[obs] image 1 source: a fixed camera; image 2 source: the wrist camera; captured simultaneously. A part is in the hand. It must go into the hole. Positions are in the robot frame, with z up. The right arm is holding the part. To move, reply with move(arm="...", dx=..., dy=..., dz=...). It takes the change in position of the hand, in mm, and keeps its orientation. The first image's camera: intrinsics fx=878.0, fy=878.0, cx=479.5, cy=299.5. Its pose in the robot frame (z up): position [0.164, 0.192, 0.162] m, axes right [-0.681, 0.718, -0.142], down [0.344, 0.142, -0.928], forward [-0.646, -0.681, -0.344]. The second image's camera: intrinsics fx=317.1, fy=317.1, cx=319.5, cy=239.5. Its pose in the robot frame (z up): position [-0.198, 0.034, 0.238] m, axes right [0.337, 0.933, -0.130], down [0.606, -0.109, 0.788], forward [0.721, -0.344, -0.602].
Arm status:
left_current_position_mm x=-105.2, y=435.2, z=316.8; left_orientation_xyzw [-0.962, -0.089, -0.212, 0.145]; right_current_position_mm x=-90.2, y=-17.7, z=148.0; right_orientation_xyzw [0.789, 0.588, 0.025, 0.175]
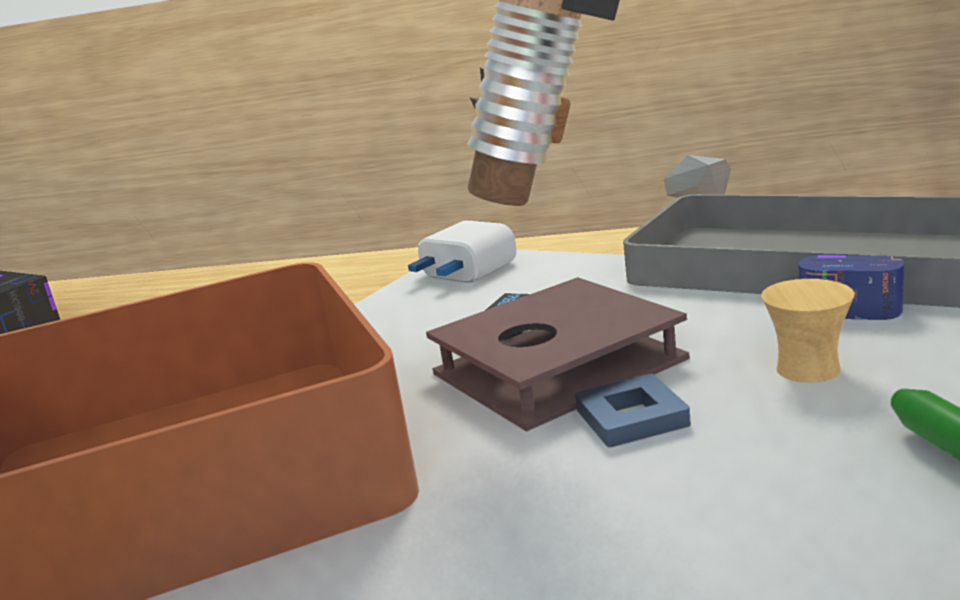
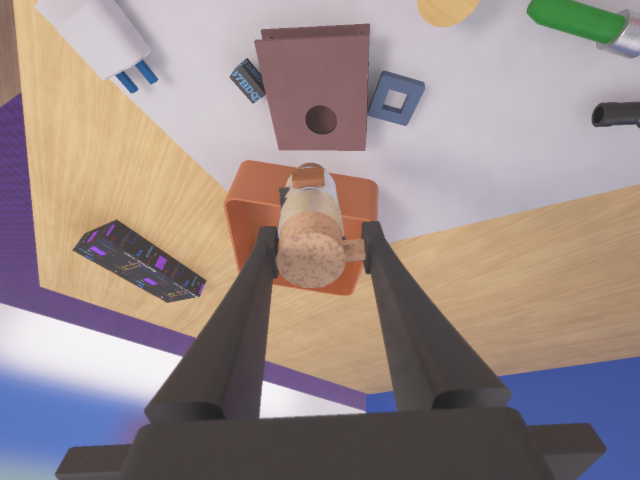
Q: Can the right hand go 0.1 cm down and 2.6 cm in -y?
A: move(arm="right", dx=0.0, dy=-26.0, dz=-1.0)

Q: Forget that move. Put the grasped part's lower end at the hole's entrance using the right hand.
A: move(arm="right", dx=-5.3, dy=1.0, dz=-60.4)
